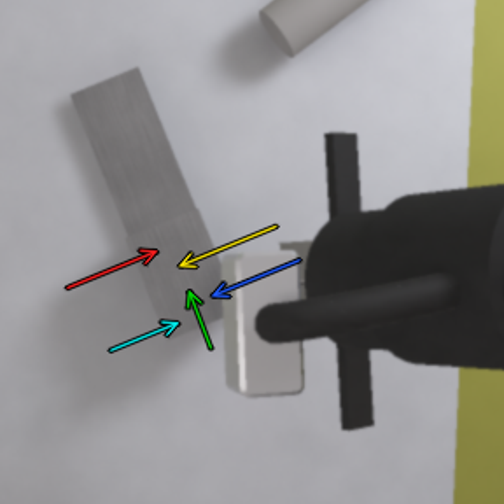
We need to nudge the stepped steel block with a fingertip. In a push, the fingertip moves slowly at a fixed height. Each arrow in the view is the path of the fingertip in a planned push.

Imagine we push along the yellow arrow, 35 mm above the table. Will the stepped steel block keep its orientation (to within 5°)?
No.
